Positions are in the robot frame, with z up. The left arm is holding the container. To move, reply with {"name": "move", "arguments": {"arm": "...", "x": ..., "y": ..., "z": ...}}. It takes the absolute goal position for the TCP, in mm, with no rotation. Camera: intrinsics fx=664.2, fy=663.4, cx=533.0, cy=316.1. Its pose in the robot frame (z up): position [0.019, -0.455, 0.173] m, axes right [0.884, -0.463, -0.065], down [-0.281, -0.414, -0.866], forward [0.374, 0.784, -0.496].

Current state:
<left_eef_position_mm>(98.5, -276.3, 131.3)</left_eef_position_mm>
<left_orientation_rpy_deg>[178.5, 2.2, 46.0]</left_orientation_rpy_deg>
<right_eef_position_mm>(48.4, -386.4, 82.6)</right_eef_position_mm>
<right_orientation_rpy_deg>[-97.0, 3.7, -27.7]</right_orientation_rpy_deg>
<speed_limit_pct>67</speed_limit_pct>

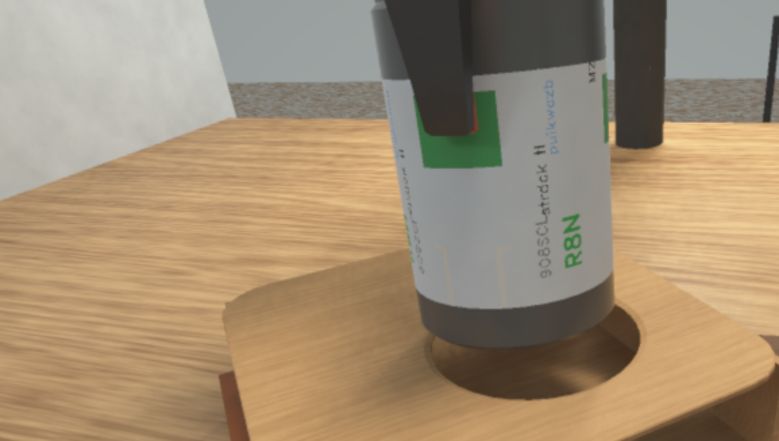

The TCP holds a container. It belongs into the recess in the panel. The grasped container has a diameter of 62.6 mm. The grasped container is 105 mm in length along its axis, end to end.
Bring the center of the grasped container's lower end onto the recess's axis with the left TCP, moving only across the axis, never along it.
{"name": "move", "arguments": {"arm": "left", "x": 102.4, "y": -279.2, "z": 131.3}}
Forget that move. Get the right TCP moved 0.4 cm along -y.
{"name": "move", "arguments": {"arm": "right", "x": 48.4, "y": -390.4, "z": 82.6}}
